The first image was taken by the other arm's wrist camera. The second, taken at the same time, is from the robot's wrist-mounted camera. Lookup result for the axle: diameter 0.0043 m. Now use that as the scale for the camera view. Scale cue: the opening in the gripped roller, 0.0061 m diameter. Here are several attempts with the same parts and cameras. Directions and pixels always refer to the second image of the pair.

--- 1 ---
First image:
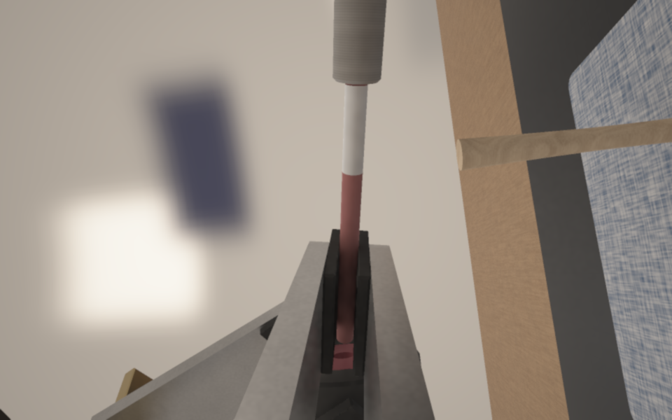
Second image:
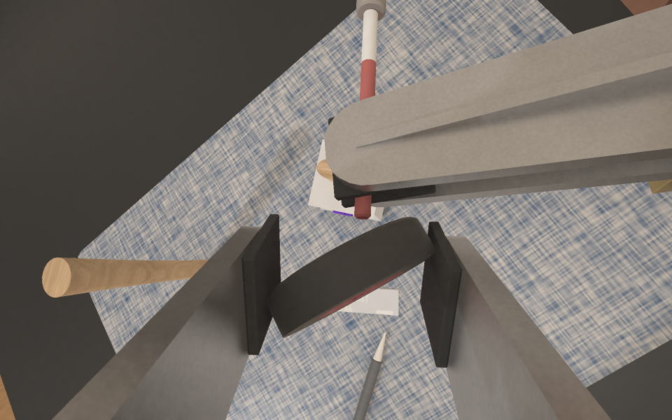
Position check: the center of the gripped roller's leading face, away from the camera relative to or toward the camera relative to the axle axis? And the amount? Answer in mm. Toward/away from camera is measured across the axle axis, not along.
1.0 mm away

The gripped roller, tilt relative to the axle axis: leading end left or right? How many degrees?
31.5 degrees left

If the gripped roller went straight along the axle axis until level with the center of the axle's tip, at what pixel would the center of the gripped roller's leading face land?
(344, 218)

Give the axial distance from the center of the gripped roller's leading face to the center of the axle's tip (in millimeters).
10.9

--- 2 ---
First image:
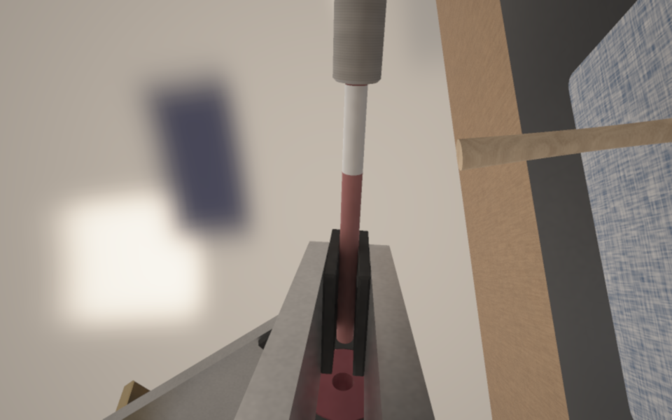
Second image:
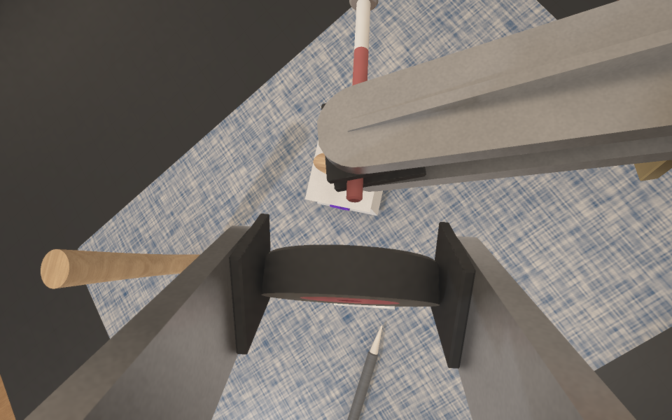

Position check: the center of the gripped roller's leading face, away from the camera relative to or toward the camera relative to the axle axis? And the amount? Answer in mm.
0.0 mm

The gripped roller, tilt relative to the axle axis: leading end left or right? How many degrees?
0.0 degrees

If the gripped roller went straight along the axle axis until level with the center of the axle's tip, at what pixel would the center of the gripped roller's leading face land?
(354, 200)

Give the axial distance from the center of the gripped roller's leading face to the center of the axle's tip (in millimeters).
15.8

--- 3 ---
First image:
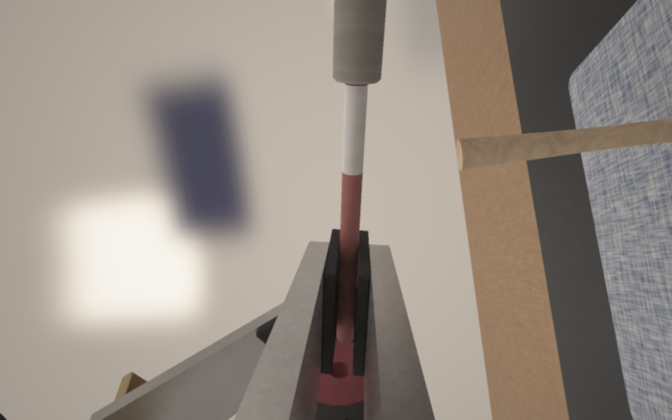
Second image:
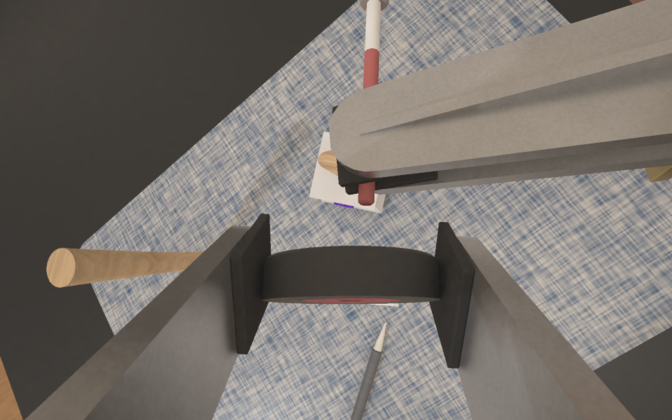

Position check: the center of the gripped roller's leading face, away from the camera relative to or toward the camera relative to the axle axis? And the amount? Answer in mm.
0.4 mm toward

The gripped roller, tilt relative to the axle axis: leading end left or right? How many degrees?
3.5 degrees left

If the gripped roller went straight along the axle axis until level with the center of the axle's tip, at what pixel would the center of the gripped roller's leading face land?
(352, 203)

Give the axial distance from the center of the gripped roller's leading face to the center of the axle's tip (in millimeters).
15.1
